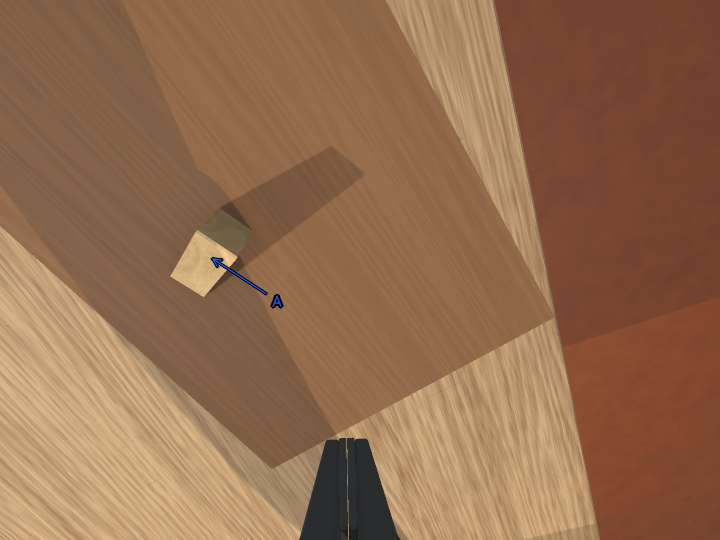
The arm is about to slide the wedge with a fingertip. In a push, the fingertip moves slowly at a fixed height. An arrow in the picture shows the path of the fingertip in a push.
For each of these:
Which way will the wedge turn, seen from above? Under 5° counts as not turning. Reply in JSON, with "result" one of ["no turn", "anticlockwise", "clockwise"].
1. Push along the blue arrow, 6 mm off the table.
{"result": "clockwise"}
